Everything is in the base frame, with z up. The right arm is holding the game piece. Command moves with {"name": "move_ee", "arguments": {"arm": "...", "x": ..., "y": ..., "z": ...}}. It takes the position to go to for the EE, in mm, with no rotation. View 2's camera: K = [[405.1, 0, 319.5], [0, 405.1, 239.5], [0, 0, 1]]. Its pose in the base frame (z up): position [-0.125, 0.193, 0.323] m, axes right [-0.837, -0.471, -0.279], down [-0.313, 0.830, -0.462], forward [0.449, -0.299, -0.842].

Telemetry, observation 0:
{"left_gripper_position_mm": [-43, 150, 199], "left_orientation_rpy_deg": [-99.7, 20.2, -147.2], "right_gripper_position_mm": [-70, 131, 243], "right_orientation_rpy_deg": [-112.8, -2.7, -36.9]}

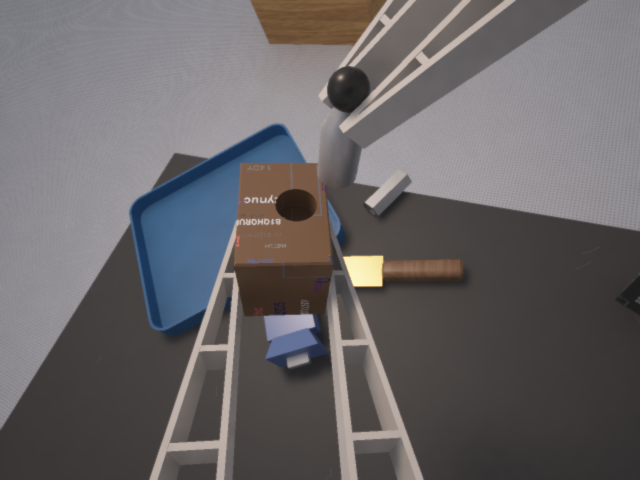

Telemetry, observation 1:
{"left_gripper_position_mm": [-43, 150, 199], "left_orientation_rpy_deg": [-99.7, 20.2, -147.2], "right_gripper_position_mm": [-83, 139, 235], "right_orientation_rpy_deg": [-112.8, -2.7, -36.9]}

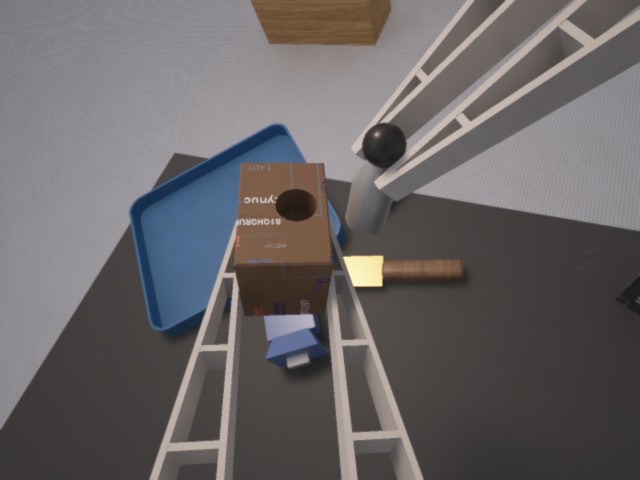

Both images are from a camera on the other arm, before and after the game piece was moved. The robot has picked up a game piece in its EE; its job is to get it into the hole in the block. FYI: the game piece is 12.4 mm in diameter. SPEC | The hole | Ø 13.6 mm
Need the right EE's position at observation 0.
[-70, 131, 243]
